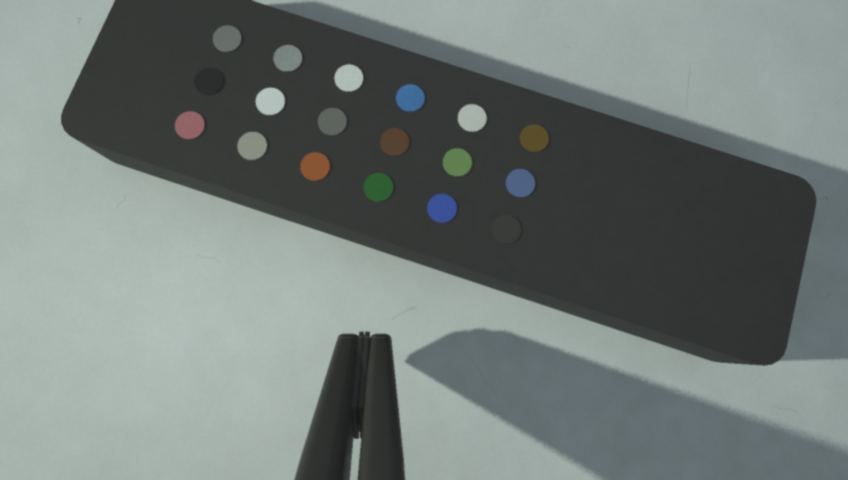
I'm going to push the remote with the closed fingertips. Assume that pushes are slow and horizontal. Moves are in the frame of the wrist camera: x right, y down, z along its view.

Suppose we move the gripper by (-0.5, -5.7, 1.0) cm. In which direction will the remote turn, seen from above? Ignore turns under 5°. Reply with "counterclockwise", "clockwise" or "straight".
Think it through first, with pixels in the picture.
The push goes from (365, 346) to (350, 120).
In the picture, it goes mostly up.
The center of mass is at (439, 169).
The push's line passes left of the center of mass.
Pushing up, left of the center of mass, turns it clockwise.
Answer: clockwise

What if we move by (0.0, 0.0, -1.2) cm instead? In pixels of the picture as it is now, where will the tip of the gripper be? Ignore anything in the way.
(359, 357)
